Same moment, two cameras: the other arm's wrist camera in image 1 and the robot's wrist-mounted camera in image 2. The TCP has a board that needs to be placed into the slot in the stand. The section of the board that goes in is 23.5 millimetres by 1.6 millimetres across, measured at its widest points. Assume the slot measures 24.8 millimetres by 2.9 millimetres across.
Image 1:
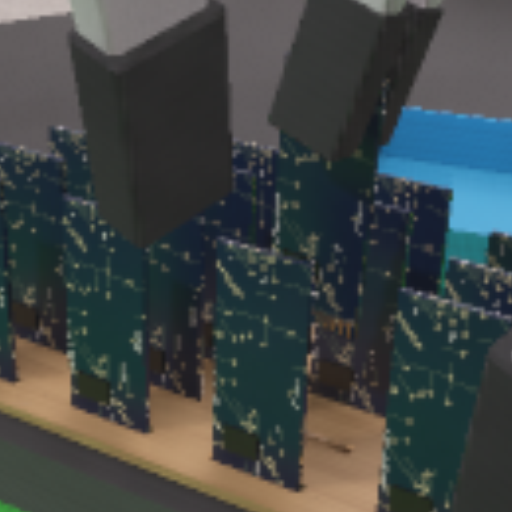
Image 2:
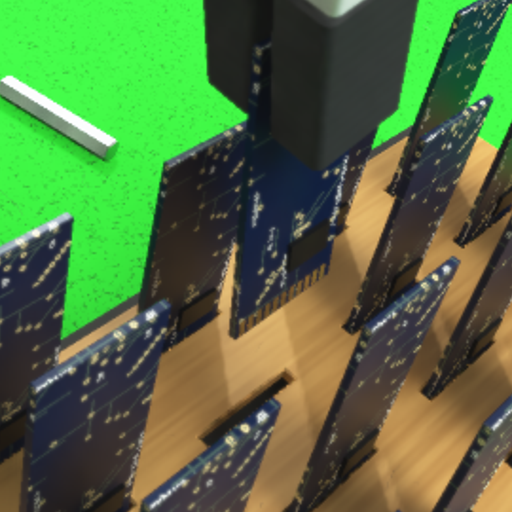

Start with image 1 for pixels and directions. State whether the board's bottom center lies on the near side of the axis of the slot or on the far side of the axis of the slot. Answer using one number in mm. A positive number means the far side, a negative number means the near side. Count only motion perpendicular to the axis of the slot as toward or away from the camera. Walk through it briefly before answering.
Image 1: bottom at (312, 321), slot at (305, 435)
Image 2: bottom at (279, 304), slot at (248, 405)
Let g be the gap along the axis, d the offset away from image 1's camera, and s the offset to the right in image 1
s ≈ -0.2 mm
In image 1 it looks 26.0 mm out along the axis: 0.87 g + 0.49 d = 26.0
In image 2 it looks -0.2 mm across the axis (right is positive): 1.0 d + 0.02 s = -0.2
Solving: g = 30.0 mm, d = -0.2 mm
Final answer: -0.2
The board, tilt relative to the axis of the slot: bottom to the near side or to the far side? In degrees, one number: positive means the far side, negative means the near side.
7
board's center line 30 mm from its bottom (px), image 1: (323, 201)
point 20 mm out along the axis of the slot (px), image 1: (310, 360)
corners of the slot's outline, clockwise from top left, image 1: (259, 422), (266, 417), (352, 448), (346, 453)
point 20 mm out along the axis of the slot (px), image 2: (269, 341)
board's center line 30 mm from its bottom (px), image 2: (296, 175)
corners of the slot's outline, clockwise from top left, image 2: (198, 435), (284, 368), (295, 378), (209, 445)
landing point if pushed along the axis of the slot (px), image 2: (247, 404)
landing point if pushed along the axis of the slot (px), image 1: (304, 435)
